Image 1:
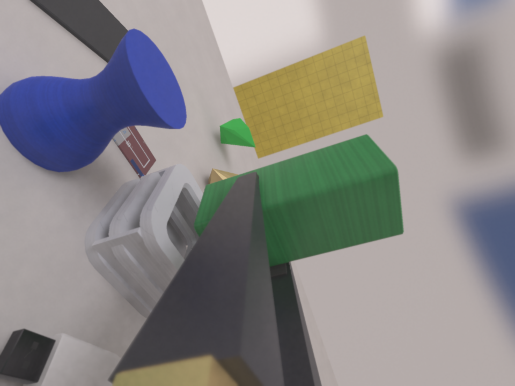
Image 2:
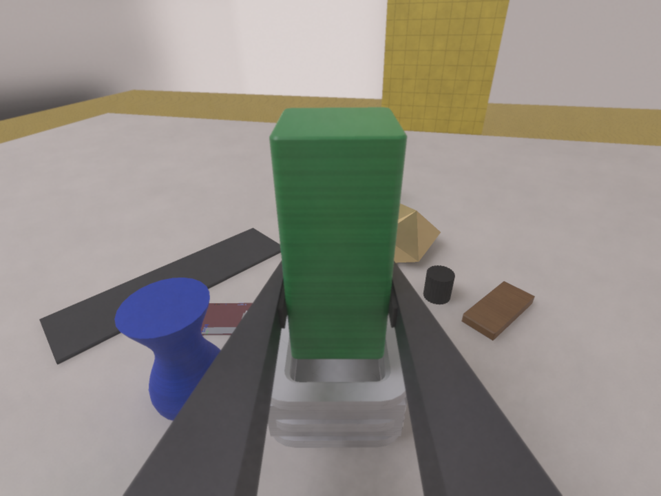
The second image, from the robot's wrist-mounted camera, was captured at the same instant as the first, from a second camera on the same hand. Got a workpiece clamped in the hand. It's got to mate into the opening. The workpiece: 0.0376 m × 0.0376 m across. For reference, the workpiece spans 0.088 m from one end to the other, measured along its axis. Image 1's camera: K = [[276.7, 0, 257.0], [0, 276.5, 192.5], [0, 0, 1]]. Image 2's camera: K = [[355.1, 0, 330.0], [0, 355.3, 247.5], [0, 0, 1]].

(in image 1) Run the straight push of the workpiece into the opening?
Yes. It's lined up and straight, so guide it straight in.
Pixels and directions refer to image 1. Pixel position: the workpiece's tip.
[215, 229]
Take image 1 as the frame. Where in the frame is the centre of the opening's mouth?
[197, 233]
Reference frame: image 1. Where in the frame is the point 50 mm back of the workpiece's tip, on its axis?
[306, 203]
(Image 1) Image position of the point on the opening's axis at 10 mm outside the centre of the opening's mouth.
[213, 228]
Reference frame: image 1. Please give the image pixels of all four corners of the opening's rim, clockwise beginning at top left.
[187, 183], [217, 234], [207, 287], [166, 231]
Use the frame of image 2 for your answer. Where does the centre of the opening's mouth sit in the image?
[337, 340]
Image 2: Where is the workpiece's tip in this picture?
[337, 326]
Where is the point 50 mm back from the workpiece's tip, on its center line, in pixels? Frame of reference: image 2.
[337, 228]
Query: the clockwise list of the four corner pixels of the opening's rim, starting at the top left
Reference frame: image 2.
[296, 310], [377, 309], [387, 378], [287, 379]
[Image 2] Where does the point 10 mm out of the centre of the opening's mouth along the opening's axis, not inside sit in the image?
[336, 325]
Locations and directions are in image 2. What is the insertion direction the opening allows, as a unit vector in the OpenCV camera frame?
[0.02, 0.84, 0.55]
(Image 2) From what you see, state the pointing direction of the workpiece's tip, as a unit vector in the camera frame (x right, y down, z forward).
[0.01, 0.84, 0.54]
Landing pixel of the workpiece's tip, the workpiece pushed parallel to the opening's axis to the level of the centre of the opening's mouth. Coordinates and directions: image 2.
[337, 343]
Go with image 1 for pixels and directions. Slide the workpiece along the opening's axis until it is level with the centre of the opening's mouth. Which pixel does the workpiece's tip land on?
[196, 235]
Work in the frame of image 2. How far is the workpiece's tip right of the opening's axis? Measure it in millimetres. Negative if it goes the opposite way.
0
